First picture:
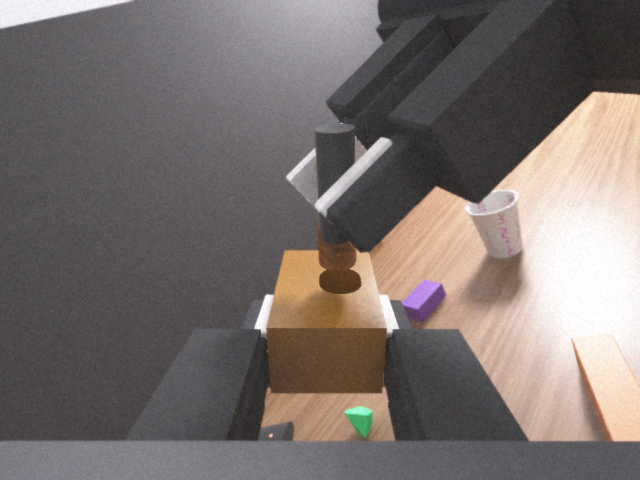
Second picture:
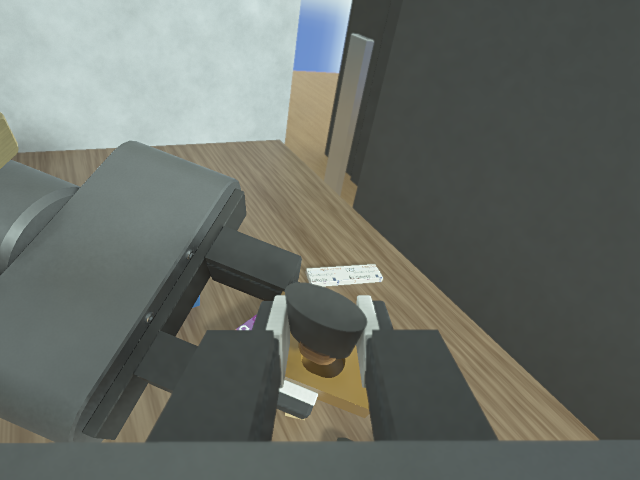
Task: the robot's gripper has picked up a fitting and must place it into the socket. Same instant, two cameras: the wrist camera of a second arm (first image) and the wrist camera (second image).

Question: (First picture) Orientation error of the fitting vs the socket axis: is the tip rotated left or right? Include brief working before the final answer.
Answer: Tip at (337, 260)
30 mm back along its center line: (336, 175)
If it were straight, that would be at (338, 176)
The difference has a component of 2.9 px left
At about 3.1 px/mm, that's 2.9 / 3.1 = 0.9 mm
Its back end leans asin(0.9 / 30) = 2° that way, so its tip points right
So: Right
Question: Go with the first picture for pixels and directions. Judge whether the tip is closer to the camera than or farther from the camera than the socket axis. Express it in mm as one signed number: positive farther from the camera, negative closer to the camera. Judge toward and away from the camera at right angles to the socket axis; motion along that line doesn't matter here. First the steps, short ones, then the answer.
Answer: The first picture: tip at (337, 260), socket at (340, 280)
The second picture: tip at (318, 347), socket at (323, 358)
Let g be the gap along the axis, d the offset away from the first picture's camera, and s the offset to the right in the first picture
s ≈ -0.9 mm
In the first picture it looks 6.9 mm out along the axis: 0.88 g + 0.48 d = 6.9
In the second picture it looks -2.4 mm across the axis (right is positive): 0.96 d - 0.28 s = -2.4
Solving: g = 9.3 mm, d = -2.8 mm
So: -2.8
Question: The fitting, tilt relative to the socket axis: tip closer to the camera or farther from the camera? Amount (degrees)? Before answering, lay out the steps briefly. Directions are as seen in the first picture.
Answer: Tip at (337, 260)
30 mm back along its center line: (336, 175)
If it were straight, that would be at (338, 176)
The difference has a component of 0.5 px farther from the camera
At about 0.74 px/mm, that's 0.5 / 0.74 = 0.7 mm
Its back end leans asin(0.7 / 30) = 1° that way, so its tip points closer to the camera
So: Closer, 1 deg
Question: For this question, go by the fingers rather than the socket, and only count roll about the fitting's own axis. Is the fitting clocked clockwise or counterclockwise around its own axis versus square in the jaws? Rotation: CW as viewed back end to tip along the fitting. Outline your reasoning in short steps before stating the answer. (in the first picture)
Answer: Across its tip, its midline runs from (320, 260) to (355, 260)
Square in the fingers, that would run from (321, 263) to (353, 257)
So it's rolled about 25° clockwise
So: Clockwise
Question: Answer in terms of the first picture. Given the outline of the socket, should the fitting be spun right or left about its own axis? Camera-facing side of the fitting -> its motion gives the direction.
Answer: Right
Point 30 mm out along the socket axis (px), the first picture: (341, 202)
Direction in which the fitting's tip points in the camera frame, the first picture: [0.03, 0.93, 0.37]
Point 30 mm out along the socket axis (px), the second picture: (325, 337)
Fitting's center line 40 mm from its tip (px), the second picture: (324, 312)
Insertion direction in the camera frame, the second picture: [-0.04, 0.52, 0.86]
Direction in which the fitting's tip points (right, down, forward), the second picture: [-0.07, 0.53, 0.84]
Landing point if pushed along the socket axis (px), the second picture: (318, 353)
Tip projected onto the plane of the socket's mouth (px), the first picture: (337, 283)
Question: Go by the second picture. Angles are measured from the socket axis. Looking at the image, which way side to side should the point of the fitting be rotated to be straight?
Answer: Right
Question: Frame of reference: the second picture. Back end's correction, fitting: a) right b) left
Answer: b
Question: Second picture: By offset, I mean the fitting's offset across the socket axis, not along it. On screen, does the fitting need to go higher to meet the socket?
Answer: No
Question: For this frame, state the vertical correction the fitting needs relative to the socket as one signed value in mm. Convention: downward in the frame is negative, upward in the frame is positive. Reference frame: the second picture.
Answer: -1.9 mm
